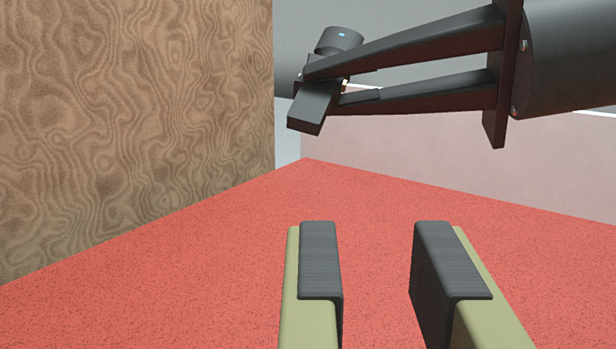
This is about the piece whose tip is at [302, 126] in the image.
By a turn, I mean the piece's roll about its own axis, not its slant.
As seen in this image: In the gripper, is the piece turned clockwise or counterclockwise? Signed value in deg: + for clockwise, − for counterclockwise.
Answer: 15

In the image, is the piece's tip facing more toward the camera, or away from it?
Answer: Toward
